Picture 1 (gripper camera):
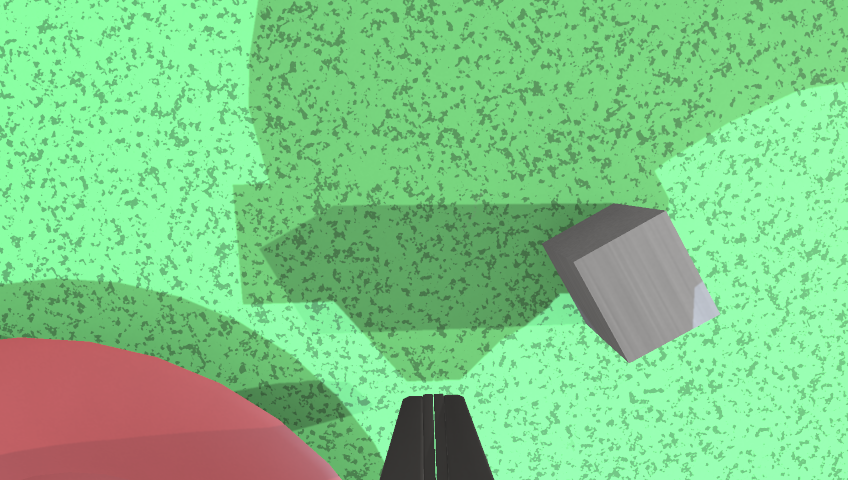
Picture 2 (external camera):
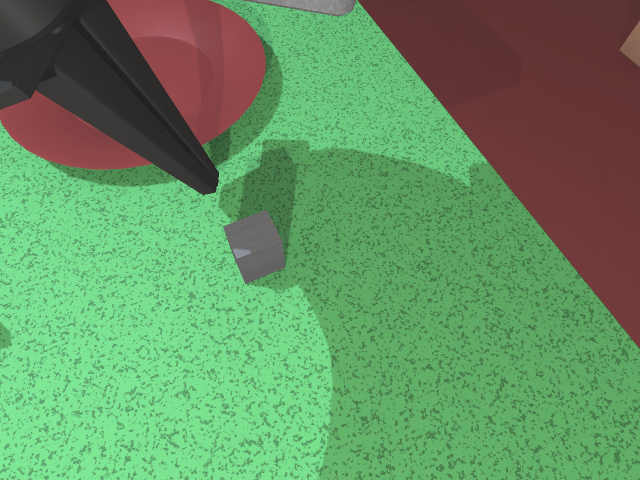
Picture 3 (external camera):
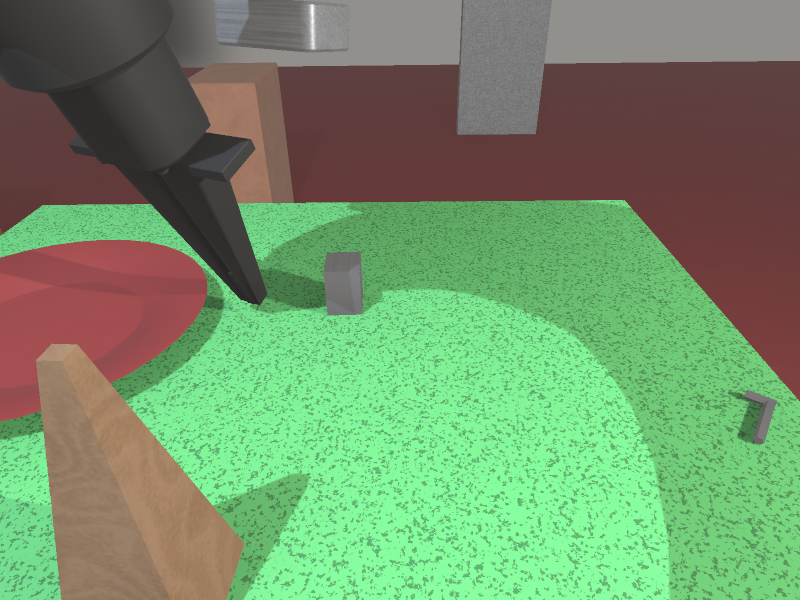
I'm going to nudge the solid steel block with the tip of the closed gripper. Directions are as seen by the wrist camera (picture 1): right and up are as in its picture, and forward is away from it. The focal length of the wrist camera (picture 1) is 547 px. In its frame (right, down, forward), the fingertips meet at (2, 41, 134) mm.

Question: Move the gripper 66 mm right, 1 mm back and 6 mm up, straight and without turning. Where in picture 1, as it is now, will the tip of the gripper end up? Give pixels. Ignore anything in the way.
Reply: (704, 381)

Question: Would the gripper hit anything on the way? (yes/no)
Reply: no

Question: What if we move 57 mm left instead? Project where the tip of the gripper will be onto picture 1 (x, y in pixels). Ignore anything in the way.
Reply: (201, 406)
